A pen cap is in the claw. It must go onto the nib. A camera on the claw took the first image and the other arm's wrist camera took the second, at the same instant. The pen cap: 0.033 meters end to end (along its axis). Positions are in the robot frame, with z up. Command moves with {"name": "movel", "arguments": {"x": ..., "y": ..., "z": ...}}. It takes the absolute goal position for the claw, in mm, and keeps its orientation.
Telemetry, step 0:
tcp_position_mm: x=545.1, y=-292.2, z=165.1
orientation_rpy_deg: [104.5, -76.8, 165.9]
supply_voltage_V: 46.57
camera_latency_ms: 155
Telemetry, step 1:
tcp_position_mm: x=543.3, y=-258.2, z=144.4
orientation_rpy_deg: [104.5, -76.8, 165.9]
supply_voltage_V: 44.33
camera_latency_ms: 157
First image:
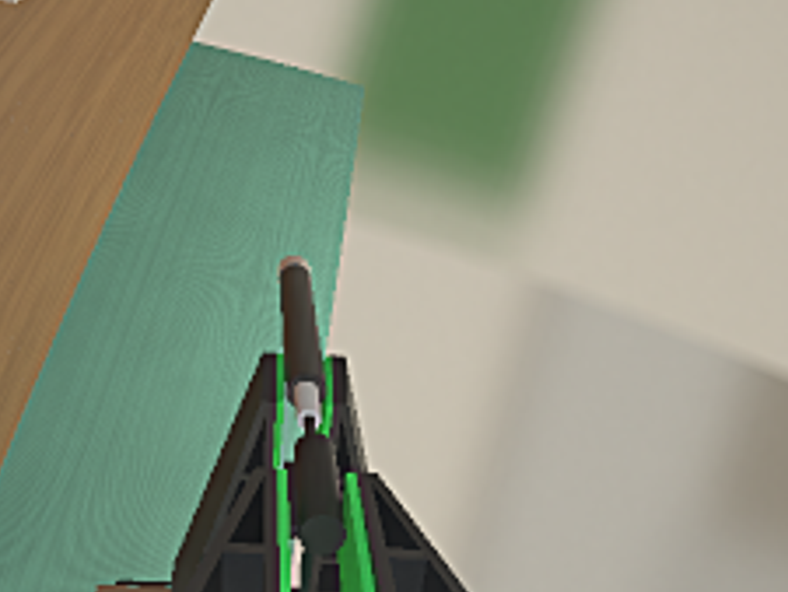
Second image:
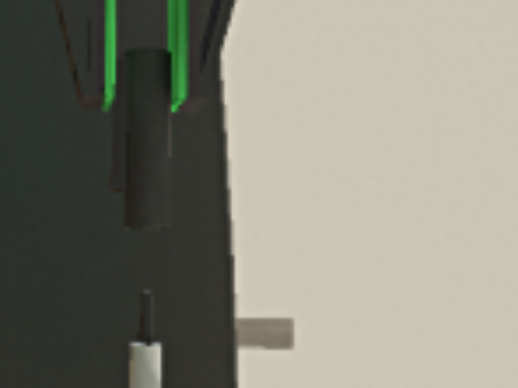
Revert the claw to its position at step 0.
{"name": "movel", "arguments": {"x": 545.1, "y": -292.2, "z": 165.1}}
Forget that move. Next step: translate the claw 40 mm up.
{"name": "movel", "arguments": {"x": 543.3, "y": -258.2, "z": 184.4}}
